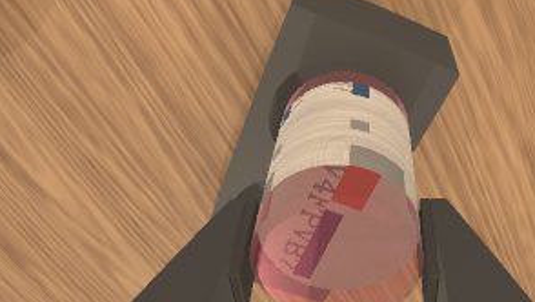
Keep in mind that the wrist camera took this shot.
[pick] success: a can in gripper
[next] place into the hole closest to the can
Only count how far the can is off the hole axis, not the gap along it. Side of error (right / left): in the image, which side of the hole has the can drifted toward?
Right

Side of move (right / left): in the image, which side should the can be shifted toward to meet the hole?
Left

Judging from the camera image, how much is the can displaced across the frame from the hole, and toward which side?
3 mm toward the right

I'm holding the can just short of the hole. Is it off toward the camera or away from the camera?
It's off toward the camera.
